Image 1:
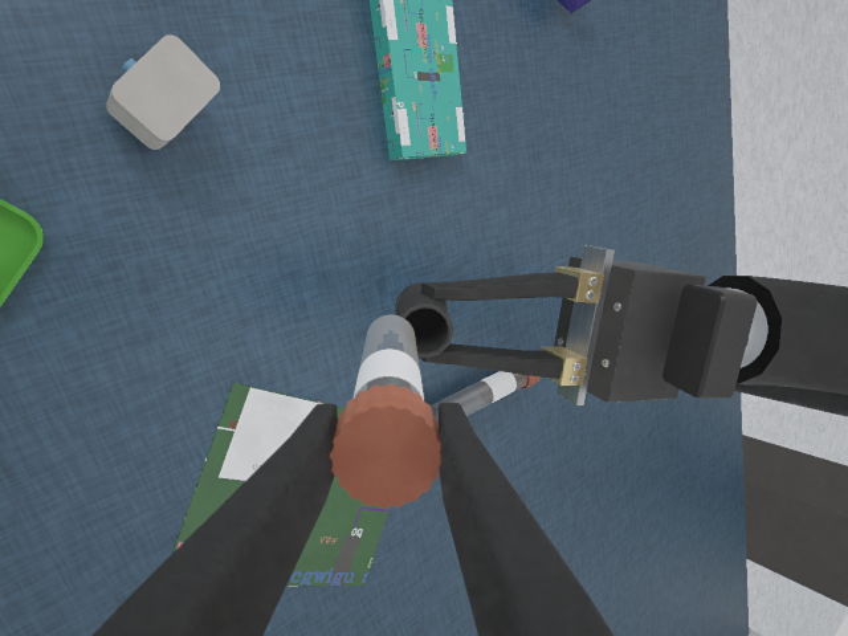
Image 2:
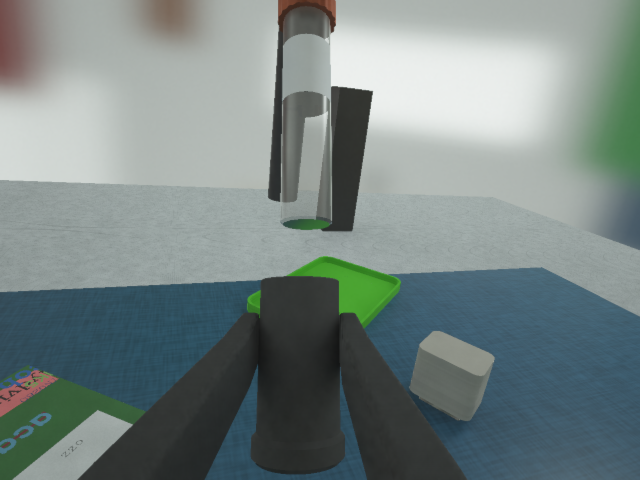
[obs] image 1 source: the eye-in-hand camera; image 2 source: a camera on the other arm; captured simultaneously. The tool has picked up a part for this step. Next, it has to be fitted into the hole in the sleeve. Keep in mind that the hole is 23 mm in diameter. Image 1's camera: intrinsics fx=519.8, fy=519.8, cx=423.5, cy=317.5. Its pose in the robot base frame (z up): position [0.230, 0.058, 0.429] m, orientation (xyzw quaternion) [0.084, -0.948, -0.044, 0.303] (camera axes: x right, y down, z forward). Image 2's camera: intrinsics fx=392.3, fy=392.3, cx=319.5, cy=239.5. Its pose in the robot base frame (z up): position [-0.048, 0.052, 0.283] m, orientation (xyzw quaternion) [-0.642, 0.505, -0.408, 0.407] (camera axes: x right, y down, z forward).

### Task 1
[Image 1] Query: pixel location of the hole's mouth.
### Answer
(425, 331)

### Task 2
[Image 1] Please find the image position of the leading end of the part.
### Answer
(390, 337)

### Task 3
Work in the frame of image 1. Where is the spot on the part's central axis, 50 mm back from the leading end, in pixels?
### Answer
(389, 375)

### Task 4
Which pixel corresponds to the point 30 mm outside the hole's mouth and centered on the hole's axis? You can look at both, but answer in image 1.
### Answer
(427, 348)

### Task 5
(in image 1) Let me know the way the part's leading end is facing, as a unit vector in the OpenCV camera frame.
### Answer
[-0.05, -0.23, 0.97]

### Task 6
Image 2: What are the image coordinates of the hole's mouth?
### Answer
(300, 280)

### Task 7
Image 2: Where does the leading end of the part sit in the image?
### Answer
(306, 224)

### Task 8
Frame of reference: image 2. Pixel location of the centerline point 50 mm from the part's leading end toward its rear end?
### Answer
(306, 114)

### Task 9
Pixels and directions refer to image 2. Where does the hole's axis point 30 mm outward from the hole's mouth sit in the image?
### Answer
(300, 200)

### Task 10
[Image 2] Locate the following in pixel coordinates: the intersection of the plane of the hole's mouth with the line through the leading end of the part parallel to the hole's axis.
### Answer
(305, 285)

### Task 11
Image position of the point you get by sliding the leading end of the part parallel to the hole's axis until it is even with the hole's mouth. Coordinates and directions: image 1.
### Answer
(392, 324)

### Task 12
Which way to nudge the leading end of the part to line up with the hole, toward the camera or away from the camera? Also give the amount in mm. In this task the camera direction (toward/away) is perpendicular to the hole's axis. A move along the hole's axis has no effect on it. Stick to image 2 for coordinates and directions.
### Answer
Toward, 16.5 mm

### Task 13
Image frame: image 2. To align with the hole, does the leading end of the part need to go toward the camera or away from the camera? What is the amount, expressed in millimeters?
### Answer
Toward, 16.5 mm

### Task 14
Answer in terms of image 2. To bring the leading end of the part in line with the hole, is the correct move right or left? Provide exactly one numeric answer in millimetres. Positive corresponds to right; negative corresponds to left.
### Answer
-2.2

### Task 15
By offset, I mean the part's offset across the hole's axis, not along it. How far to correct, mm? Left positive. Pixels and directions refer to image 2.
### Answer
2.2 mm

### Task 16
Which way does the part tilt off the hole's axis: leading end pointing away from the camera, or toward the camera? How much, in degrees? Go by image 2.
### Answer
Away, 1°
